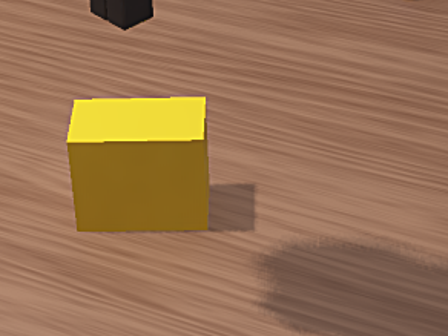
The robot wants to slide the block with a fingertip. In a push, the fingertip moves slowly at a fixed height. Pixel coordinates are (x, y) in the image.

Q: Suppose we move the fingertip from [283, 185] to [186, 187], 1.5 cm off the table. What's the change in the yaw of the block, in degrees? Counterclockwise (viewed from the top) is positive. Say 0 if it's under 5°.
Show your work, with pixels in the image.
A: In the image, it goes mostly left.
The center of mass is at [141, 164]. Projected to the push's height, it's at [142, 183].
The push's line passes through the center of mass.
Pushing left, through the center of mass, slides it with almost no turn.
Answer: 0
